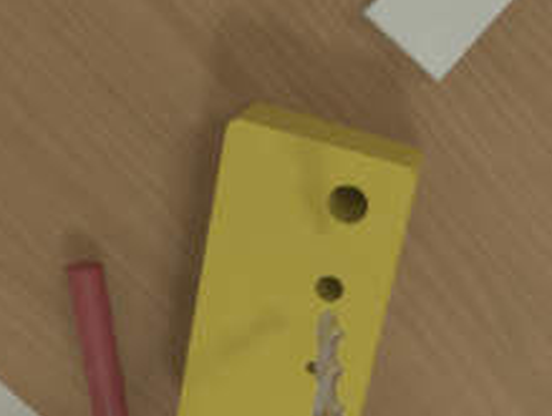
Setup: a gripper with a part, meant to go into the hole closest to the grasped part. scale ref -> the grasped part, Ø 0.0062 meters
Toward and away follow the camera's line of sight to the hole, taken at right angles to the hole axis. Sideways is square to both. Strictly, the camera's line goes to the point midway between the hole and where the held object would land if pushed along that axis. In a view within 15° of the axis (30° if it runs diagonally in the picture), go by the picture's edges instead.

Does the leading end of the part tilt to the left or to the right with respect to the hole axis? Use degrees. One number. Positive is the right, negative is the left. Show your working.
Leading end at [331, 321]
30 mm back along its center line: [329, 390]
If it were straight, that would be at [306, 373]
The difference has a component of 27.8 px to the right
At about 5.09 px/mm, that's 27.8 / 5.09 = 5.5 mm
Its rear end leans asin(5.5 / 30) = 11° that way, so its leading end points to the left
=> -11
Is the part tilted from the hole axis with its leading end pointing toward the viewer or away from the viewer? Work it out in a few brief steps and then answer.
Leading end at [331, 321]
30 mm back along its center line: [329, 390]
If it were straight, that would be at [306, 373]
The difference has a component of 7.5 px away from the viewer
At about 4.47 px/mm, that's 7.5 / 4.47 = 1.7 mm
Its rear end leans asin(1.7 / 30) = 3° that way, so its leading end points toward the viewer
=> toward
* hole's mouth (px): [329, 288]
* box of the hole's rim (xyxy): [315, 275, 343, 301]
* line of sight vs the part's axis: 28°
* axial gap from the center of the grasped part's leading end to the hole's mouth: 19.0 mm
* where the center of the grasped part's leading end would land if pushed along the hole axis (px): [343, 293]
